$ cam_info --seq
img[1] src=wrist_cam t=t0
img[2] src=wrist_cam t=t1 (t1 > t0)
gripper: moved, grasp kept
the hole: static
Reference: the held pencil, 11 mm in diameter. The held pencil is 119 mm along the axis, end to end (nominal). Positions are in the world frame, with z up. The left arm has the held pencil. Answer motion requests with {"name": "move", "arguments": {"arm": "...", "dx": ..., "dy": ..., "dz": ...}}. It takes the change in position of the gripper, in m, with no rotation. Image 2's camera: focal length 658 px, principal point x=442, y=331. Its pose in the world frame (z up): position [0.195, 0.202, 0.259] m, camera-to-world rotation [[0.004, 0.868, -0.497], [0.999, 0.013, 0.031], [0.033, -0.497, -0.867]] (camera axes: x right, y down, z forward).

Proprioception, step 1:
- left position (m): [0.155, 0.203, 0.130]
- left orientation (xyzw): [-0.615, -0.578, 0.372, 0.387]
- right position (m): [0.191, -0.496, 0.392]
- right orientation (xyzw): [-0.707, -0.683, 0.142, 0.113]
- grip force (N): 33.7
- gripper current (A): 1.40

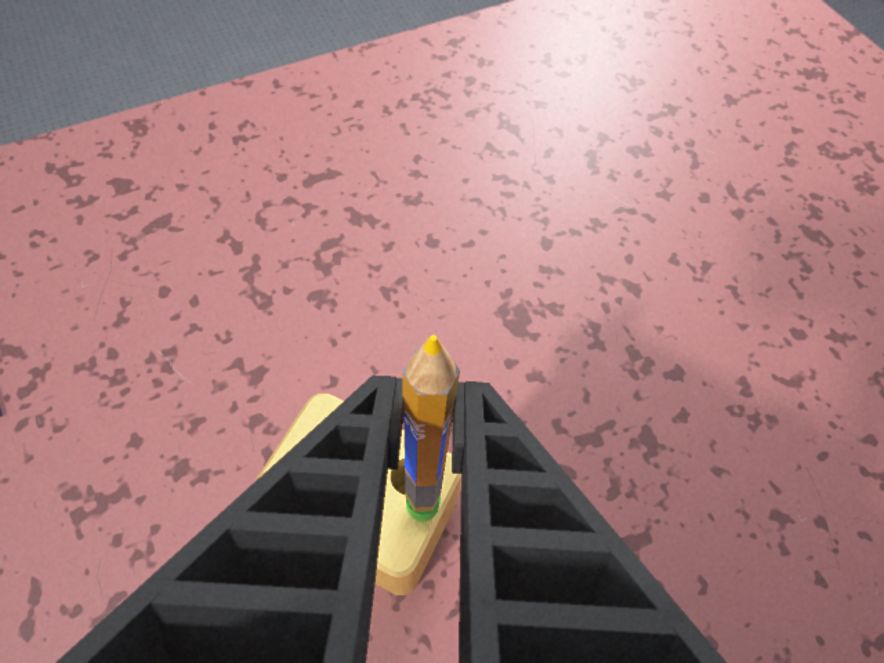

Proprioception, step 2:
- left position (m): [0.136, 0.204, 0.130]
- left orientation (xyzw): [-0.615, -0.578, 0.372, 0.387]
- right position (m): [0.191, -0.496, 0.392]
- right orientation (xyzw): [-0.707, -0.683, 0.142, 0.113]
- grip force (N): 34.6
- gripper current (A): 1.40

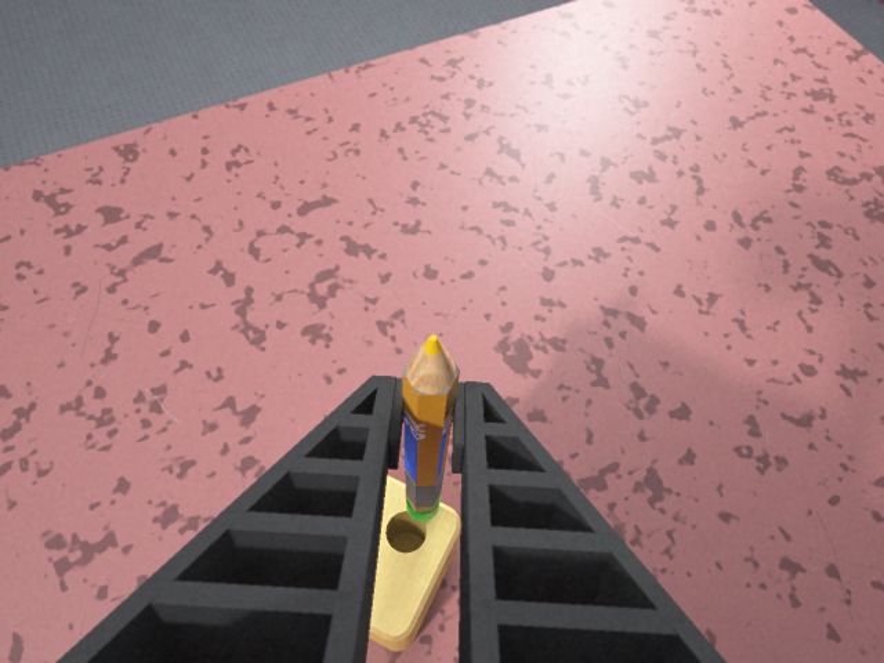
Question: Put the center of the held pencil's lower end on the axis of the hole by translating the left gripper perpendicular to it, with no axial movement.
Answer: {"name": "move", "arguments": {"arm": "left", "dx": 0.008, "dy": -0.005, "dz": 0.000}}
